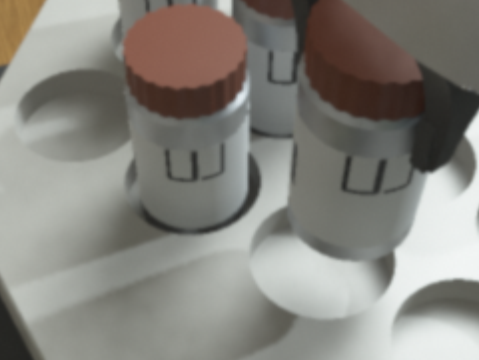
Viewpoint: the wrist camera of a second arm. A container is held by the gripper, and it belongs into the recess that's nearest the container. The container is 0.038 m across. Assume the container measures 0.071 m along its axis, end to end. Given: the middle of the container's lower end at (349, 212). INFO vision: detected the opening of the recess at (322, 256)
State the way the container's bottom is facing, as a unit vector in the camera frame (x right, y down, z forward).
[0.03, 0.51, 0.86]
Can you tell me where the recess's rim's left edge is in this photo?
(250, 245)
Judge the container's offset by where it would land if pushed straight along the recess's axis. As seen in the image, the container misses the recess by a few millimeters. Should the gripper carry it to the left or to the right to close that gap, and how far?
To the left, 6.2 mm
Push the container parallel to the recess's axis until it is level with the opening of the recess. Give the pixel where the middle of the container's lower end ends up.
(341, 257)
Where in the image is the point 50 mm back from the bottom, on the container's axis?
(373, 92)
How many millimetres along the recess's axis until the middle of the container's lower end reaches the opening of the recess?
23.1 mm
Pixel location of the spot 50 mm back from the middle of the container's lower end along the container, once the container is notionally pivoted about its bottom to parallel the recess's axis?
(372, 88)
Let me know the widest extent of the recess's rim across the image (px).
147 px
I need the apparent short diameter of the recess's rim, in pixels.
118 px
